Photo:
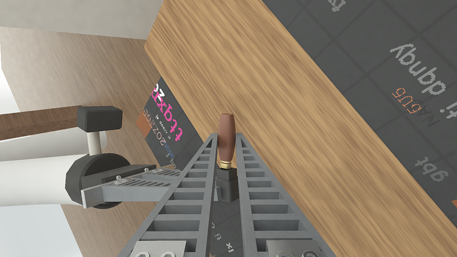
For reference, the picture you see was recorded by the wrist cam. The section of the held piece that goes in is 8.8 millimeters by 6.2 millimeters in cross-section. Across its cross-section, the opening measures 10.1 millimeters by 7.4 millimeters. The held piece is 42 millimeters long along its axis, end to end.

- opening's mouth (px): [226, 168]
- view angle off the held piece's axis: 70.0 degrees
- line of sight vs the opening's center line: 74.7 degrees
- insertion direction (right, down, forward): [0.06, 0.99, 0.11]
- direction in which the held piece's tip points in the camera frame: [-0.03, 0.98, 0.19]
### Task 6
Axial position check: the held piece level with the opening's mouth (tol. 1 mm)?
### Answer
yes
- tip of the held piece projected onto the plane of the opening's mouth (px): [225, 168]
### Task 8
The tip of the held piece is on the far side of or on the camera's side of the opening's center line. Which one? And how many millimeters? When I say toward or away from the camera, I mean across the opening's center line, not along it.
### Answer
Can't tell exactly from this view: somewhere between 2.0 mm to the camera's side and 11.0 mm to the far side. A closer look or another angle would help.
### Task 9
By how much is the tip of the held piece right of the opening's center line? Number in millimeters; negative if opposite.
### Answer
-0.6
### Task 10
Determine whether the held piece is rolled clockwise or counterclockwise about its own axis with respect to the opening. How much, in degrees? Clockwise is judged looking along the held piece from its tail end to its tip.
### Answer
Hard to tell from this view: probably between 16.0 degrees clockwise and 26.0 degrees counterclockwise. I'd look again from closer, or from another side.
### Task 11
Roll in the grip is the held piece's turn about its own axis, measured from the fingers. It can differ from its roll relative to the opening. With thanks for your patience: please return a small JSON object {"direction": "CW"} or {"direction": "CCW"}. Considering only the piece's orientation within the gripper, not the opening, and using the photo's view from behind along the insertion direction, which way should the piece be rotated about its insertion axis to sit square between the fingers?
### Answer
{"direction": "CCW"}
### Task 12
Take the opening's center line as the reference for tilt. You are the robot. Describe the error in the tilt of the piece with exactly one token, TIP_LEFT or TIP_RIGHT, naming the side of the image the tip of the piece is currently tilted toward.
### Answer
TIP_LEFT
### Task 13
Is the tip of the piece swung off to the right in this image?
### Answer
No.
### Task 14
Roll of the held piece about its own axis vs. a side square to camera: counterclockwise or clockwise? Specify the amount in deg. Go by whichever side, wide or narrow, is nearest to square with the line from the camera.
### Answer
Hard to tell from this view: somewhere between 55.0 degrees clockwise and 13.0 degrees clockwise. A closer look or another angle would help.
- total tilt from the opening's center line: 6.9 degrees
